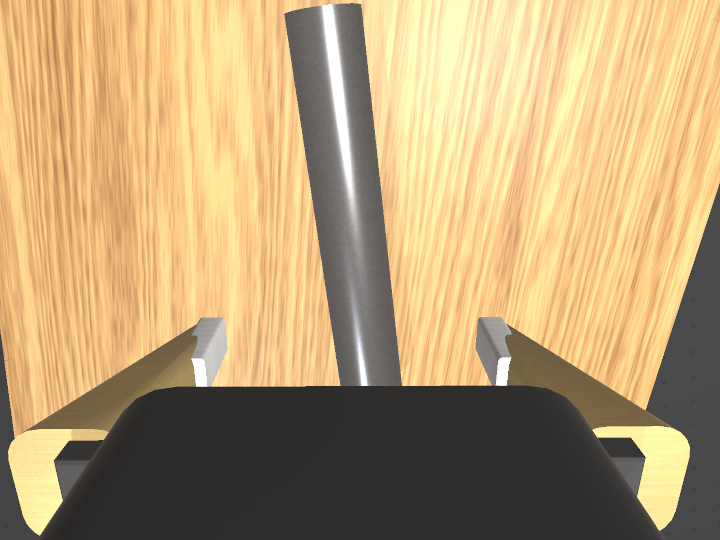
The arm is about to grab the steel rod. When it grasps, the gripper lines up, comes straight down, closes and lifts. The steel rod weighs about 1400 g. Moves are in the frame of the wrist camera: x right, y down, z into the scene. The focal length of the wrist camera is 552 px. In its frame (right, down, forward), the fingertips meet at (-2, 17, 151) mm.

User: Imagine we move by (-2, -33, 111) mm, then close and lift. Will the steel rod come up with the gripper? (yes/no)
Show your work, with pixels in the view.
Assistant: Open fingertips: (278, 236) and (421, 236)
Their height above the table: 29 mm
Way in: clear.
The fingers overlap it by 4 mm from their tips.
They meet a corner or a slope.
That's too steep for friction to hold.
Answer: no
